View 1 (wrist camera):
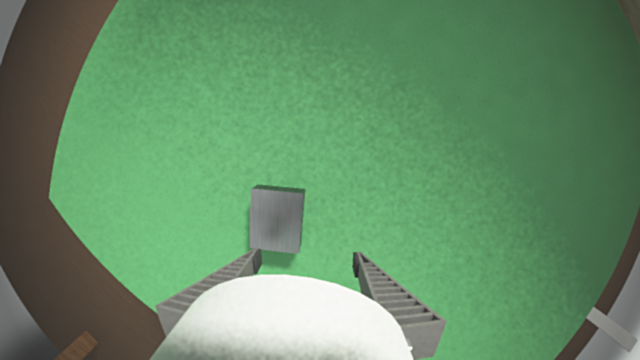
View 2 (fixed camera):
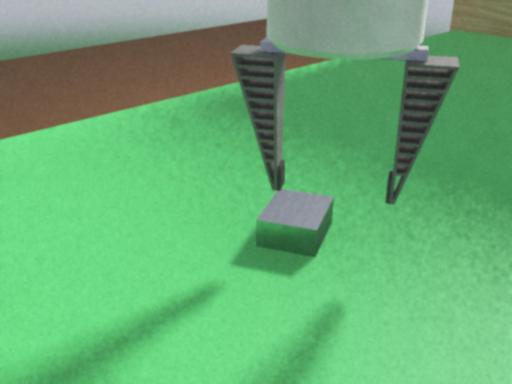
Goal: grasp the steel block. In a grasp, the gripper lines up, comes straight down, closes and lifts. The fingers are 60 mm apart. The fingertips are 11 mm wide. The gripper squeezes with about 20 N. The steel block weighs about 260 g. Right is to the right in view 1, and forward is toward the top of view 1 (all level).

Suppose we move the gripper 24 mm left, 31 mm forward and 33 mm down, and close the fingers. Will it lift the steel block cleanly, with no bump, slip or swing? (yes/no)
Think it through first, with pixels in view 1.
Open fingertips: (240, 200) and (317, 202)
Their height above the table: 8 mm
Way in: clear.
The fingers overlap it by 11 mm from their tips.
Width at the pads: 38 mm
Once gripped, the pads press on it head-on.
Weight: about 260 g
Center of mass: (277, 218), 13 mm horizontally from the middle of where it's gripped
The pads can hold that.
Answer: yes
